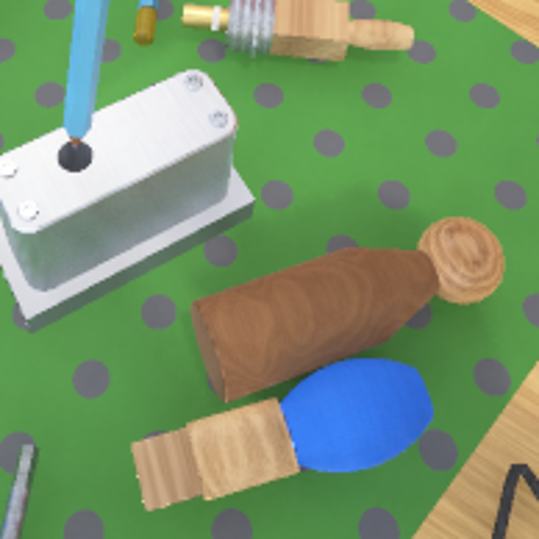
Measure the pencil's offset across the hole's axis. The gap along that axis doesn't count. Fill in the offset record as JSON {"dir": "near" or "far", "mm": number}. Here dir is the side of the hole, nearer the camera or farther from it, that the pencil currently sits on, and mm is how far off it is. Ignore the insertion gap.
{"dir": "far", "mm": 1.4}
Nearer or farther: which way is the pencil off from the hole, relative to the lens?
Farther
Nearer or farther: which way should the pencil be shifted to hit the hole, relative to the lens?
Nearer
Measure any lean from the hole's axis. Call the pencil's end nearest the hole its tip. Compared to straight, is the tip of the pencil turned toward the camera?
Yes
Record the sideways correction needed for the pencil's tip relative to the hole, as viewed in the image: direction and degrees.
Right, 8.7°
